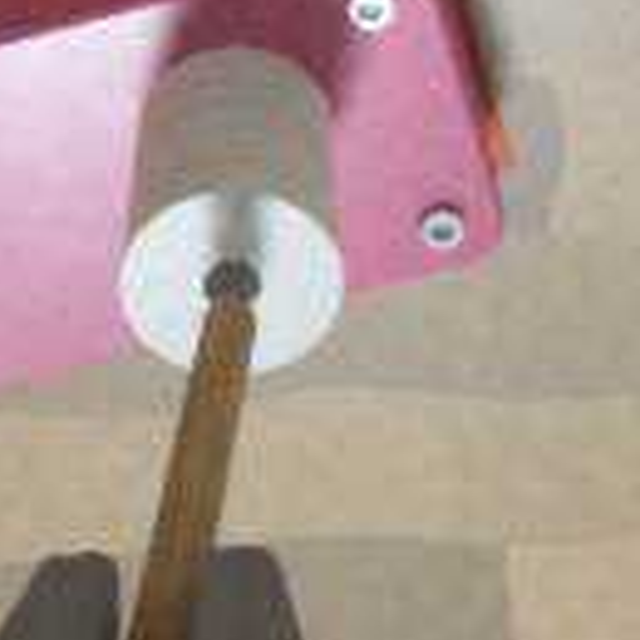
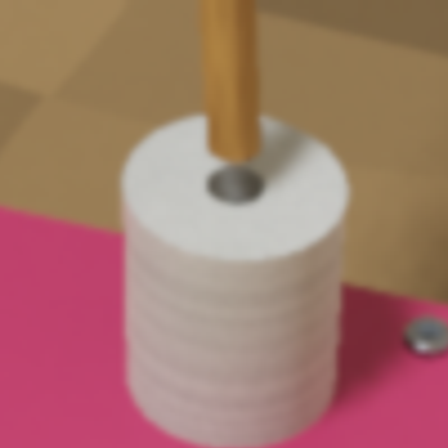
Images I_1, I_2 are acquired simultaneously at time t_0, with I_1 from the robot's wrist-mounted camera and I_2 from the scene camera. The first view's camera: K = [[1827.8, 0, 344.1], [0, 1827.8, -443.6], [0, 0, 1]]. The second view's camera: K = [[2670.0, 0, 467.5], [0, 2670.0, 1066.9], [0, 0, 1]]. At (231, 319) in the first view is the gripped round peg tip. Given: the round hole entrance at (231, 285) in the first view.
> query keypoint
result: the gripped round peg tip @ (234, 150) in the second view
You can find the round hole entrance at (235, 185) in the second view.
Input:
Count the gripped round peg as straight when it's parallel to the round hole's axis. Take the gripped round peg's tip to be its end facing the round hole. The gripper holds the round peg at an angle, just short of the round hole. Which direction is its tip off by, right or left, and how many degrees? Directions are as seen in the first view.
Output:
Right, 7 degrees
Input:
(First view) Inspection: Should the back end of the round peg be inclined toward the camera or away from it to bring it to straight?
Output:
The back end should be inclined 4° away from the camera.
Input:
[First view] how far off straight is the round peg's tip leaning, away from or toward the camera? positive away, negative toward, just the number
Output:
+4°
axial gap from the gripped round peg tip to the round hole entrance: 3.3 mm
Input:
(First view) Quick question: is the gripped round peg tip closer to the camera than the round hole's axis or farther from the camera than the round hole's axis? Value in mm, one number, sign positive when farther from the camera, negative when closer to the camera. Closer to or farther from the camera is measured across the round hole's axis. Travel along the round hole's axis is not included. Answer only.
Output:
0.3
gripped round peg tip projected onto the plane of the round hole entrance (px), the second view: (233, 187)
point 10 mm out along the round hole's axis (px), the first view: (229, 384)
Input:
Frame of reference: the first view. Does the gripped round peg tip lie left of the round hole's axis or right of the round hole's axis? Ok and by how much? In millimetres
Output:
0.0 mm
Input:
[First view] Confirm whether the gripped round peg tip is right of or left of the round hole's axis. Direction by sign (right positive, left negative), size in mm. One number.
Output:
0.0
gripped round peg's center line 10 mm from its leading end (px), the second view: (228, 22)
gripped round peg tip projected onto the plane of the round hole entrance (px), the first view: (231, 288)
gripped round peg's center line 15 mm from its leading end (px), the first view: (199, 466)
